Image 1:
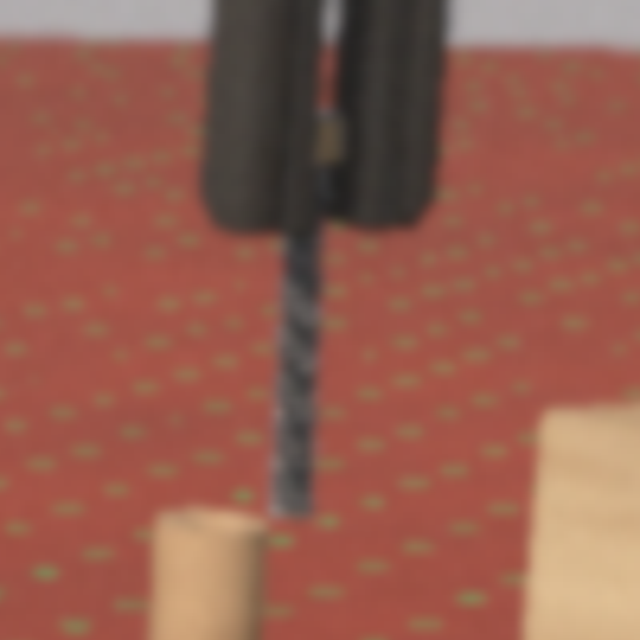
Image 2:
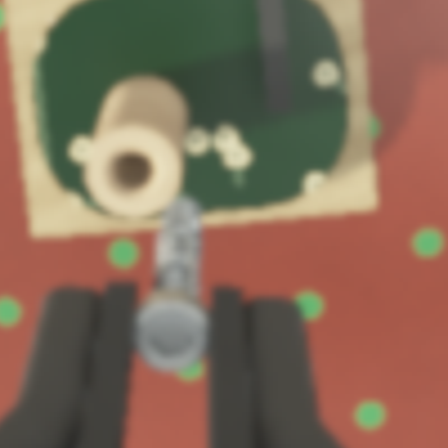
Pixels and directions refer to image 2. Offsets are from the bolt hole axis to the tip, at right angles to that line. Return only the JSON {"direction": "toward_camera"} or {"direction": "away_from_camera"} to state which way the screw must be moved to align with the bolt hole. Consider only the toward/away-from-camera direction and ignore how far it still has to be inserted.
{"direction": "toward_camera"}
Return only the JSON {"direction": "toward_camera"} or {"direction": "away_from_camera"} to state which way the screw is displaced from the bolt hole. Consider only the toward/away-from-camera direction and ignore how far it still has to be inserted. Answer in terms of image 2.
{"direction": "away_from_camera"}
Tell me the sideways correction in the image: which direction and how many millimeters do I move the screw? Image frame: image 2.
Left, 4.1 mm
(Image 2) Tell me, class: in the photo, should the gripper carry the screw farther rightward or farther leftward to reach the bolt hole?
It should carry it farther leftward.
